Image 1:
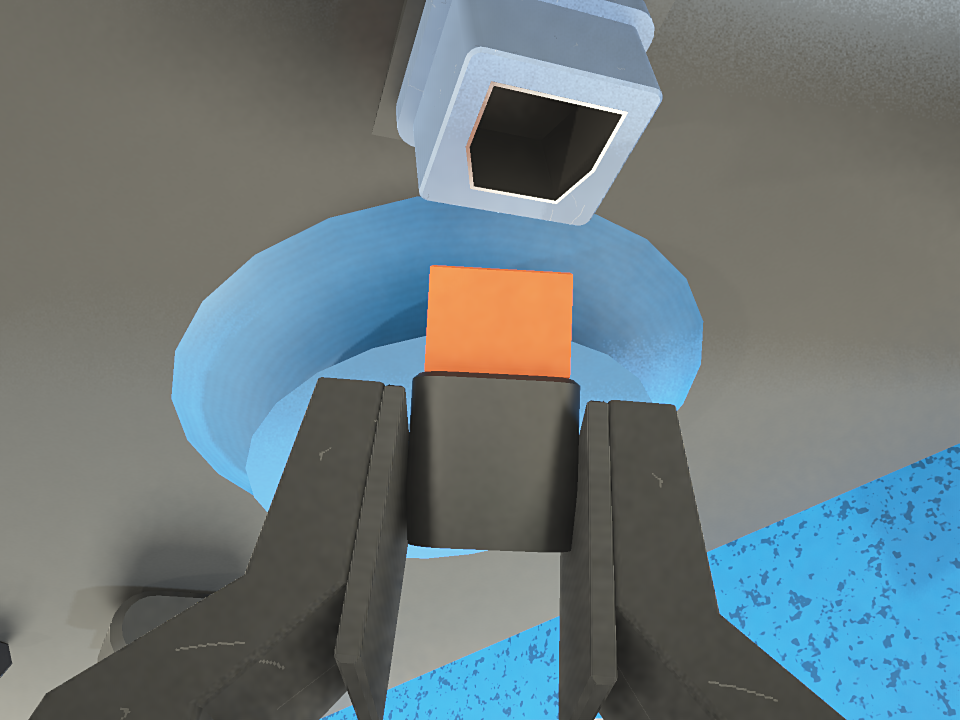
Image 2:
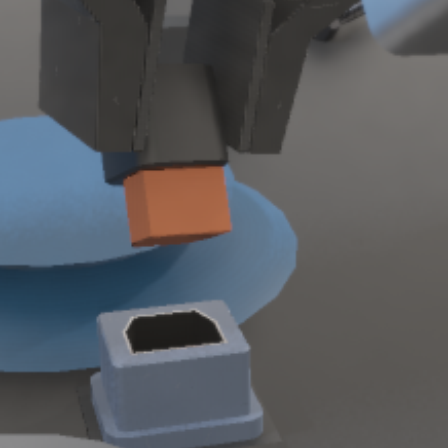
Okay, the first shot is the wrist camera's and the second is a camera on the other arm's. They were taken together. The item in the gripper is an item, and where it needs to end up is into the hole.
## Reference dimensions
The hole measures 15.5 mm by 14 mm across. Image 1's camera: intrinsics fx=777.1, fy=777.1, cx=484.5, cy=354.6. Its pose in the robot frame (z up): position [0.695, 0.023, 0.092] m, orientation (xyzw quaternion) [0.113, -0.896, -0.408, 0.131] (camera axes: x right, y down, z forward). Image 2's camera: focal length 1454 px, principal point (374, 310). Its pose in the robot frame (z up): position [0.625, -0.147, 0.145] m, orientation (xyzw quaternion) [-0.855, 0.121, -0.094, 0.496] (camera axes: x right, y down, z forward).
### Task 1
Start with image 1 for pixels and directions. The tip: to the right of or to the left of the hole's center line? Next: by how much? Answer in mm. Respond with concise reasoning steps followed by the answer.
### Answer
Tip at (497, 283), hole at (536, 149)
Gap along the axis ≈ 12.7 mm
Pushed straight in, it lands at (485, 205)
Its miss has a component of 61.2 px left
Scale that way ≈ 8.34 px/mm
Offset = 61.2 / 8.34 = 7.3 mm
Final answer: left, 7.3 mm
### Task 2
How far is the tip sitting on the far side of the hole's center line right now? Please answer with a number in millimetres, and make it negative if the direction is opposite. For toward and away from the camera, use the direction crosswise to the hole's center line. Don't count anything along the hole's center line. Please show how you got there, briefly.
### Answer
Image 1: tip at (497, 283), hole at (536, 149)
Image 2: tip at (175, 240), hole at (171, 330)
Let g be the gap along the axis, d the offset away from image 1's camera, and s the offset to the right in image 1
s ≈ -7.3 mm
In image 1 it looks 13.3 mm out along the axis: 0.66 g + 0.75 d + 0.04 s = 13.3
In image 2 it looks 15.8 mm out along the axis: 0.9 g + 0.34 d - 0.26 s = 15.8
Solving: g = 12.9 mm, d = 6.8 mm
Final answer: +6.8
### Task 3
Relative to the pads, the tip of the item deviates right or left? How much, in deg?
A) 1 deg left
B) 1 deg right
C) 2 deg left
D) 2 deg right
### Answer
C
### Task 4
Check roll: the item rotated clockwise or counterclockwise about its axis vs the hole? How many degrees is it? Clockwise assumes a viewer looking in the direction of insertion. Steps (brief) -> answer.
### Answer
Across its tip, its midline runs from (431, 279) to (563, 286)
Matched to the hole, that would run from (433, 275) to (557, 290)
So it's rolled about 17° counterclockwise
Final answer: counterclockwise, 17 deg
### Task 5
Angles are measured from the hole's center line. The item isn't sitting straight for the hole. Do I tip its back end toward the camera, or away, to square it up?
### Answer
Toward
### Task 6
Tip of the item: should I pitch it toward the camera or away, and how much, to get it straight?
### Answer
Away, 26°
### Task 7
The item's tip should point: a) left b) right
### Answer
a
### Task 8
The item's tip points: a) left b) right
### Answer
b
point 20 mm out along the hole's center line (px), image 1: (566, 280)
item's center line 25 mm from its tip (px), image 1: (488, 504)
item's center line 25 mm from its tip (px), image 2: (156, 99)
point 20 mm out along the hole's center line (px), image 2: (166, 222)
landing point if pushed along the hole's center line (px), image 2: (178, 305)
